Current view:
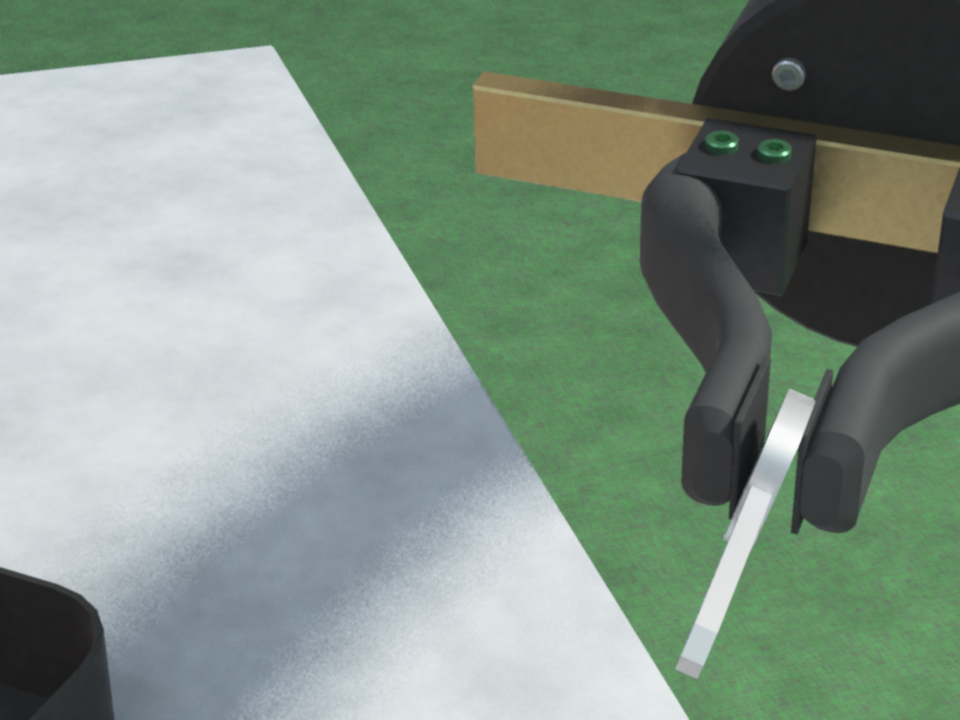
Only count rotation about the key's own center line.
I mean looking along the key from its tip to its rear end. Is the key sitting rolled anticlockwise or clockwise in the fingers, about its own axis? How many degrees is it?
Clockwise, 15°
